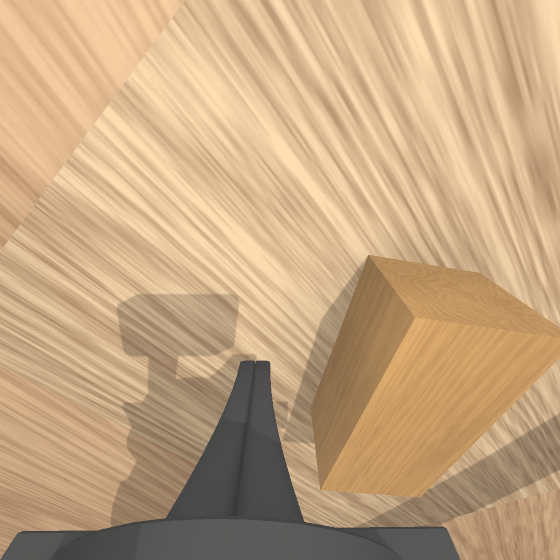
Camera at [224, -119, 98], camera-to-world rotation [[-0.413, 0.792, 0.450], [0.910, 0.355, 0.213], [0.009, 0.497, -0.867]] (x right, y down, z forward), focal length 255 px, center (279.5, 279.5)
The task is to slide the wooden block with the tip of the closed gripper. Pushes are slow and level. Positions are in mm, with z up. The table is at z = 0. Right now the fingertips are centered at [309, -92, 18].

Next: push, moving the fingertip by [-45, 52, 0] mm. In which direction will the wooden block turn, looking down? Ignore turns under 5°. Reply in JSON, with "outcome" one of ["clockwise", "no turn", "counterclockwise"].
{"outcome": "clockwise"}

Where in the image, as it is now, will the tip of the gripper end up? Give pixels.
[415, 327]

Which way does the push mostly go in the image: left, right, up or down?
right

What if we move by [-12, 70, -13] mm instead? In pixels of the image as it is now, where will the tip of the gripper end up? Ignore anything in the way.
[389, 368]

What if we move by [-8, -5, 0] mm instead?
[251, 348]

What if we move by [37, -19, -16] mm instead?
[199, 374]

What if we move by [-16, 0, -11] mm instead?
[270, 322]
